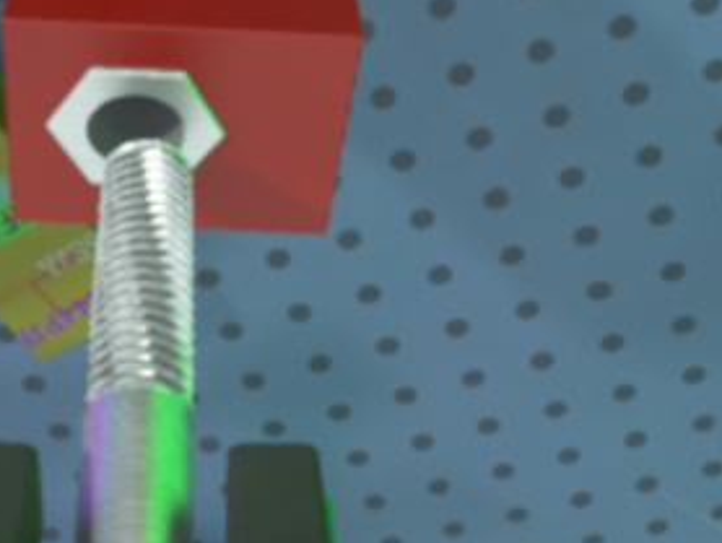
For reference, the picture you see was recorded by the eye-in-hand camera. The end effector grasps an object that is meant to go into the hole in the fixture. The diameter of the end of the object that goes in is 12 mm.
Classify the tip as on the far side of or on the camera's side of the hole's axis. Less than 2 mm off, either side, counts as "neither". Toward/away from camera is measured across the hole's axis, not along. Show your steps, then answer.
Tip at [147, 170], hole at [135, 132]
Gap along the axis ≈ 4.3 mm
Pushed straight in, it lands at [148, 147]
Its miss has a component of 14.9 px away from the camera
Scale that way ≈ 5.31 px/mm
Offset = 14.9 / 5.31 = 2.8 mm
So: Far side
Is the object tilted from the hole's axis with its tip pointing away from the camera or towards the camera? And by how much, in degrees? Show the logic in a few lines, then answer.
If it were straight, the object would be seen about 46° from end-on
It's seen about 43° from end-on
Its back end leans 46 - 43 = 3° towards the camera, so its tip points away from the camera
So: Away, 3°
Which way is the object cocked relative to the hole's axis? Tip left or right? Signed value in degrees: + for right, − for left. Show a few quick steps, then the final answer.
Tip at [147, 170]
50 mm back along its center line: [134, 525]
If it were straight, that would be at [129, 536]
The difference has a component of 4.2 px right
At about 10.16 px/mm, that's 4.2 / 10.16 = 0.4 mm
Its back end leans asin(0.4 / 50) = 0° that way
So: 0
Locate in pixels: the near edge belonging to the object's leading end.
[149, 138]
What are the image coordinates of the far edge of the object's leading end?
[145, 201]
